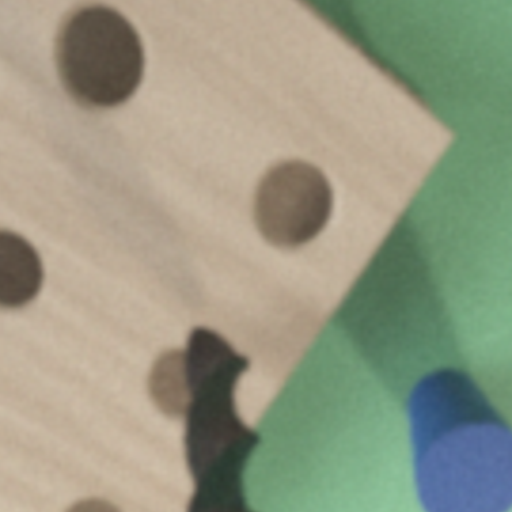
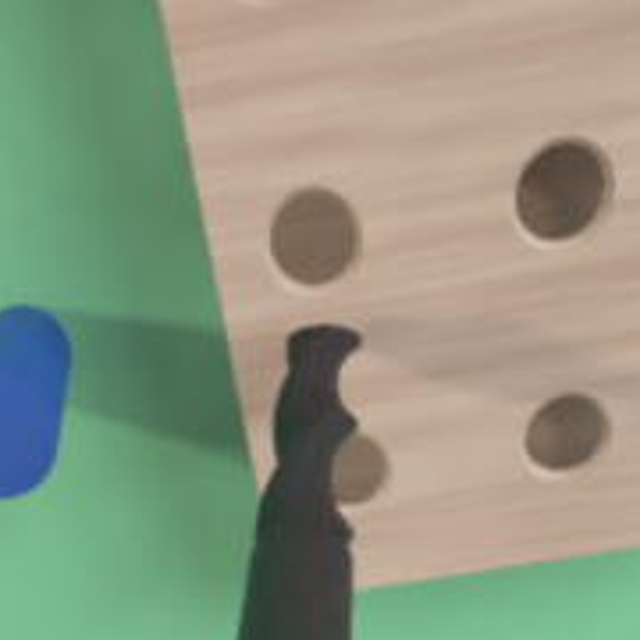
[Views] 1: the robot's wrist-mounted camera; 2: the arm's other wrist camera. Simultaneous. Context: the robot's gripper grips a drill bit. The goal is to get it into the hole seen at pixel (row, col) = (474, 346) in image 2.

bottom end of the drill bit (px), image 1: (216, 350)
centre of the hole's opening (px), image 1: (296, 205)
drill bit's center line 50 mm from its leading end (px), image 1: (224, 476)
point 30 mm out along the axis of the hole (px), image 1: (302, 250)
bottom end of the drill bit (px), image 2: (324, 342)
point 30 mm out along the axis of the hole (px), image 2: (352, 555)
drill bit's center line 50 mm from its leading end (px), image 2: (309, 488)
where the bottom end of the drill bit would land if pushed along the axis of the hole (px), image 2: (323, 322)
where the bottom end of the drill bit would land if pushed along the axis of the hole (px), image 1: (217, 333)
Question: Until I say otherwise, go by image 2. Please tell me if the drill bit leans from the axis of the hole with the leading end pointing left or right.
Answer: right
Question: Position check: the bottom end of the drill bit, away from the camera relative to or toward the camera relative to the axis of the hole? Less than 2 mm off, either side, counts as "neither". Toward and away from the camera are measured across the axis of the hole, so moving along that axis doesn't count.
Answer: toward
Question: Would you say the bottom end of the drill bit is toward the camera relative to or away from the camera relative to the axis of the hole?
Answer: toward
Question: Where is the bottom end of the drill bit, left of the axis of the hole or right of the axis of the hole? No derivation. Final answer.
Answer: left
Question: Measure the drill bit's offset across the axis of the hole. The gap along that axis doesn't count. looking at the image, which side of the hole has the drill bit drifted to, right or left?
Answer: left
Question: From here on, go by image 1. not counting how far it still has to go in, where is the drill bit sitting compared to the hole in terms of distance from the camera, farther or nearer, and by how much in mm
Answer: farther, 22.3 mm
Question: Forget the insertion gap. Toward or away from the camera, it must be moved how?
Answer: Toward the camera
